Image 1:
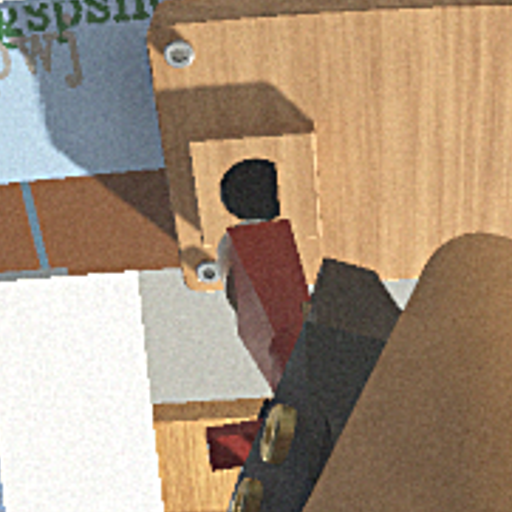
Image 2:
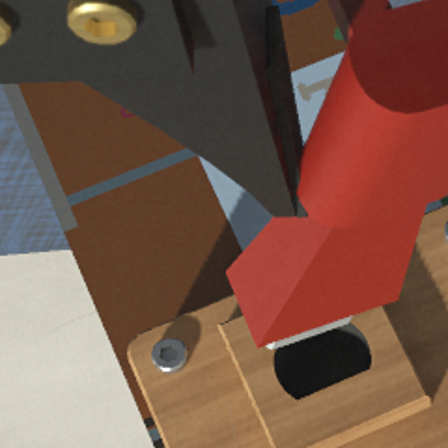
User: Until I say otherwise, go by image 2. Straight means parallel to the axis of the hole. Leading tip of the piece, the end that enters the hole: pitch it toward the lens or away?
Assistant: Toward the lens
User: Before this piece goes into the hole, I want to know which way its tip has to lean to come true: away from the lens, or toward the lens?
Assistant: Toward the lens
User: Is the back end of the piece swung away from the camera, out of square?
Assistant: No
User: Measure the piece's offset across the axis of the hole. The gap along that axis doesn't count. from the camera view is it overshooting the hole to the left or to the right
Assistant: to the left
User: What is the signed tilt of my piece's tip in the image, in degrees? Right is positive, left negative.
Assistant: -14°
